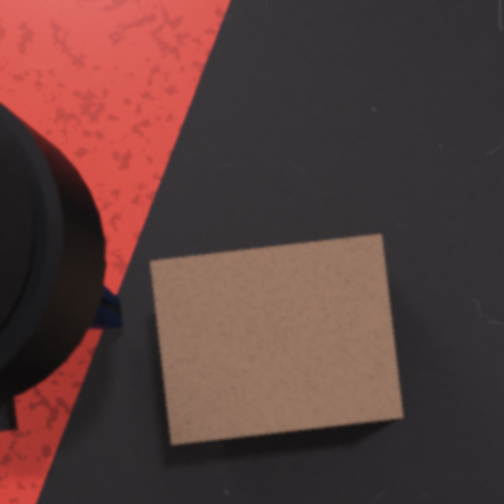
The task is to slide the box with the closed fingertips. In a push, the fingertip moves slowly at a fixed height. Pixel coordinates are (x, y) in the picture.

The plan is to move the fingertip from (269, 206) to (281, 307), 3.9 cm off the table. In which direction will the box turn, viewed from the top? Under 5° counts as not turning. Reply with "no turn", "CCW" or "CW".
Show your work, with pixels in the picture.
In the picture, it goes mostly down.
The center of mass is at (290, 348).
The push's line passes through the center of mass.
Pushing down, through the center of mass, slides it with almost no turn.
Answer: no turn
